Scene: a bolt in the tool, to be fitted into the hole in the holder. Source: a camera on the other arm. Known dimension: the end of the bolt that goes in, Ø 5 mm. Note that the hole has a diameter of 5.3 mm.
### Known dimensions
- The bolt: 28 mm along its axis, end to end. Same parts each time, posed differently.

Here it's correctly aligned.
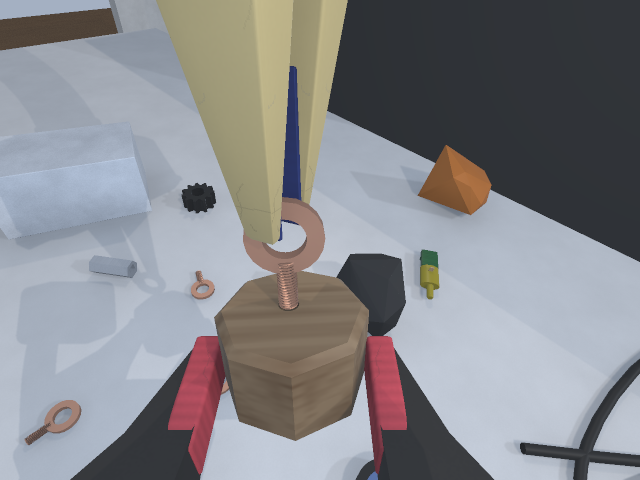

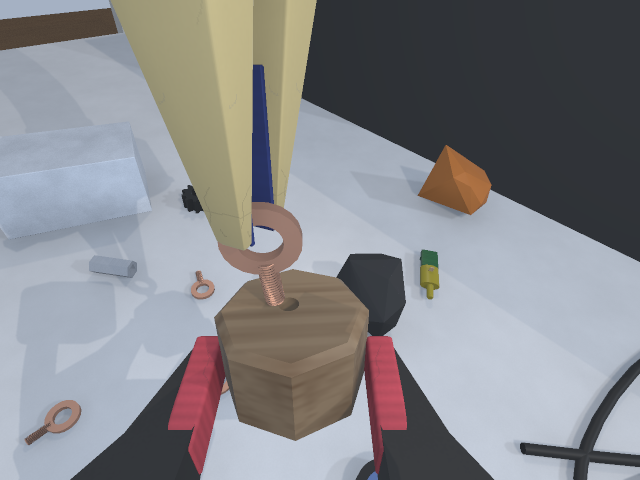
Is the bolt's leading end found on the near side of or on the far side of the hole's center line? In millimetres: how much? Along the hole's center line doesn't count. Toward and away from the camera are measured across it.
far side, 1.2 mm
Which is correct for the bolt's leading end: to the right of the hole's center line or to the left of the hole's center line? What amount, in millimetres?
left, 3.2 mm
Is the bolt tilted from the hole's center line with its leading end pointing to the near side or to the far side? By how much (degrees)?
far side, 8.8°

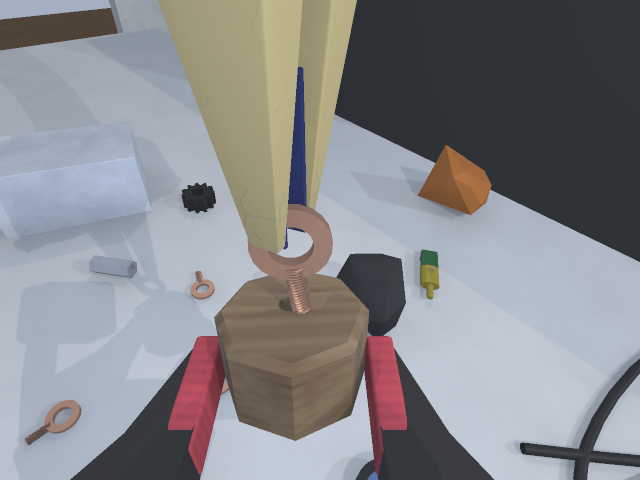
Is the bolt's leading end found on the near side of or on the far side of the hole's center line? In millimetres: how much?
near side, 2.0 mm
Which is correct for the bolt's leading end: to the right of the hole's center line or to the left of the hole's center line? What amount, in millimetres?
right, 3.1 mm
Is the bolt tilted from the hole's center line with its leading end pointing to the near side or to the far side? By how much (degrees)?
far side, 4.1°

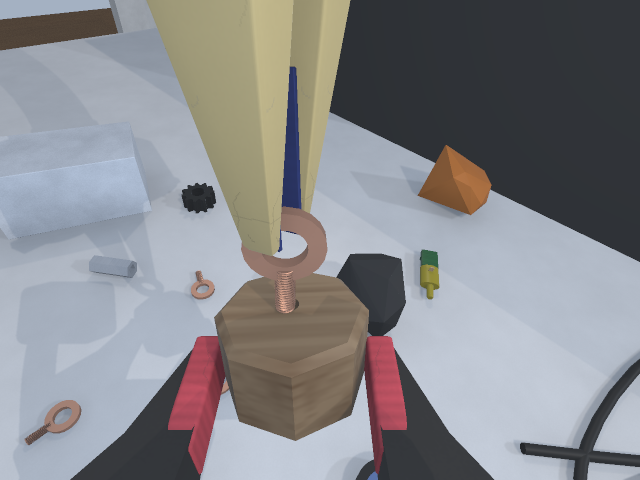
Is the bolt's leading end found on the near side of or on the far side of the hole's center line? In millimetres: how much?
near side, 1.3 mm
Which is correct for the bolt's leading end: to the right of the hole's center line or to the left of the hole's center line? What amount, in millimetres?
left, 0.9 mm
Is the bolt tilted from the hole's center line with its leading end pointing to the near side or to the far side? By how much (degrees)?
far side, 8.6°

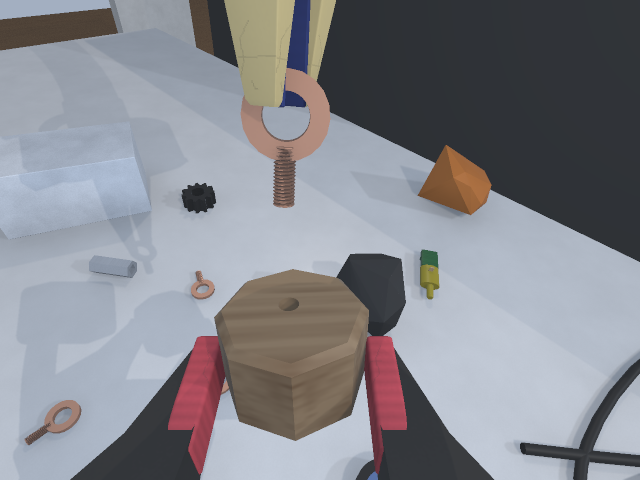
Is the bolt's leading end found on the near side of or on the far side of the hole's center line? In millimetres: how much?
far side, 4.0 mm
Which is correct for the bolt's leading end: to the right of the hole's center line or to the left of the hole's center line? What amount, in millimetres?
right, 0.3 mm
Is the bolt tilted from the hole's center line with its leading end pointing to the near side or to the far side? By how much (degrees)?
near side, 6.2°

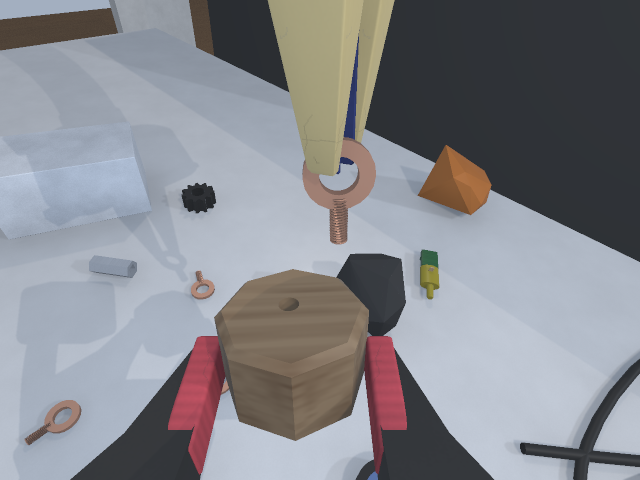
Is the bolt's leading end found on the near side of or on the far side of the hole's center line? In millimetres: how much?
far side, 15.2 mm
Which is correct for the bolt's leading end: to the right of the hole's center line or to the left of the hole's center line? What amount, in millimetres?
right, 13.4 mm
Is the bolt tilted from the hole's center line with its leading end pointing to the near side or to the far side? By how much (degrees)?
far side, 1.8°

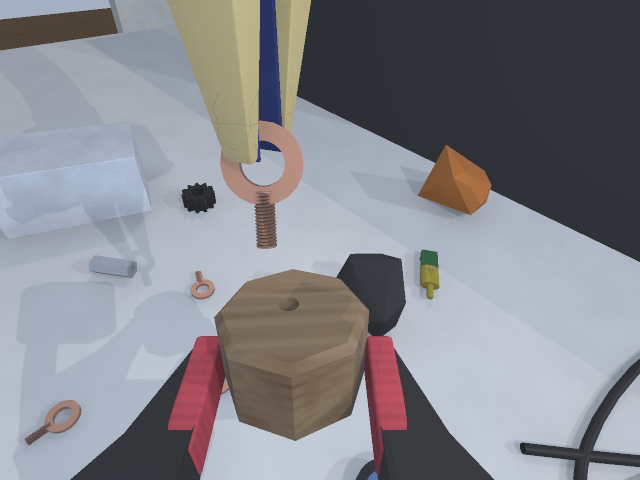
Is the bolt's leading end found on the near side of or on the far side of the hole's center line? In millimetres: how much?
far side, 2.9 mm
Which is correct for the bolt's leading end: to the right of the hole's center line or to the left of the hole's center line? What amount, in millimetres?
left, 4.2 mm
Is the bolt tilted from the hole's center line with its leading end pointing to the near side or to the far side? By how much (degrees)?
near side, 14.9°

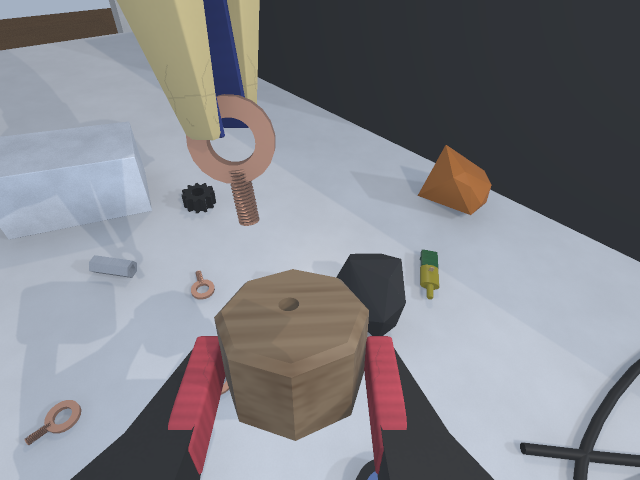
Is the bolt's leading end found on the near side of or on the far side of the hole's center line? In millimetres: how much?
far side, 6.7 mm
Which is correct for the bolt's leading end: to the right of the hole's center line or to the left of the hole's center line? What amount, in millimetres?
left, 7.7 mm
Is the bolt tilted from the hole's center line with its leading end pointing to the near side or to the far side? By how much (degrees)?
near side, 1.0°
